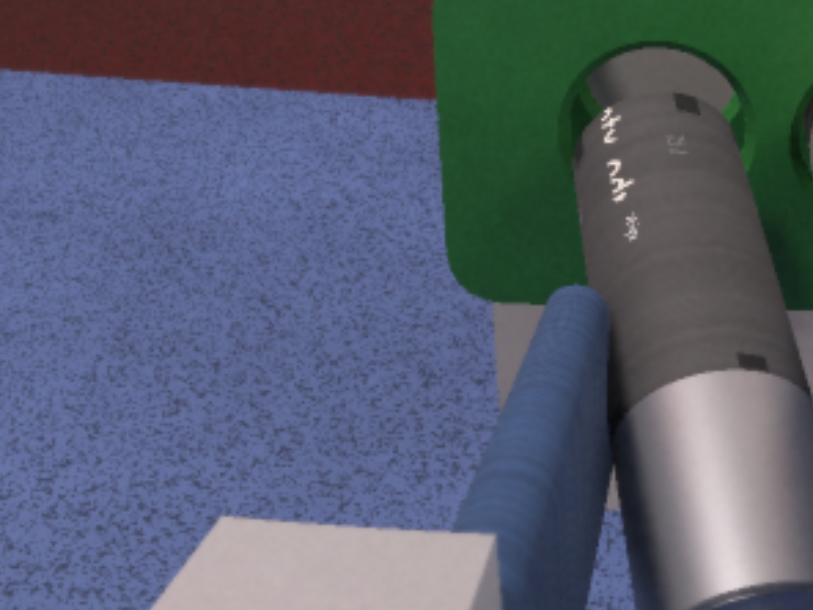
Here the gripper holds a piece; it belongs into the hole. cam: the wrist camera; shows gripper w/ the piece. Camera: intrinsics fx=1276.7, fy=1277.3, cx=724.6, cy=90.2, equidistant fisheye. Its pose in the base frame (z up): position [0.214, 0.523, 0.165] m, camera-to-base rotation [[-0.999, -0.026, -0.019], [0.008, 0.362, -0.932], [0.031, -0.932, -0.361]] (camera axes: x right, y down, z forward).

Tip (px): (655, 157)
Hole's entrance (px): (656, 135)
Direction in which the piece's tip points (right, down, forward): [-0.17, -0.58, 0.80]
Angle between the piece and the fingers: 29°
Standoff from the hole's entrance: 4.4 mm
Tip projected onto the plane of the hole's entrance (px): (656, 143)

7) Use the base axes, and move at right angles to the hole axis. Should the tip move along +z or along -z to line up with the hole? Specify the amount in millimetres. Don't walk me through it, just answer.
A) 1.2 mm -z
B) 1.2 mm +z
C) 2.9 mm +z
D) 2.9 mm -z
B

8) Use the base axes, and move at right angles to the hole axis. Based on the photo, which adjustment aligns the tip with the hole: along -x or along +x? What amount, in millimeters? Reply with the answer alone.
0.0 mm

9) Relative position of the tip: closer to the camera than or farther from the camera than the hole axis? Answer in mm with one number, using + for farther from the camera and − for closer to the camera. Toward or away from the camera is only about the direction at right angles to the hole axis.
1.2

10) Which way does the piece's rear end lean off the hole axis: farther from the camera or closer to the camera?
Farther

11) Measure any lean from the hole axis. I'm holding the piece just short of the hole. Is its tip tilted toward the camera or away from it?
Toward the camera.

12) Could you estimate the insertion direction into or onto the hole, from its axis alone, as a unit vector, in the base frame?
[0.01, -1.00, 0.00]

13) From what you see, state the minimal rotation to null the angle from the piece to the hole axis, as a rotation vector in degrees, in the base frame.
[14, 0, -10]

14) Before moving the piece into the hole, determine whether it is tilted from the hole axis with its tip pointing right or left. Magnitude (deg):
10° left
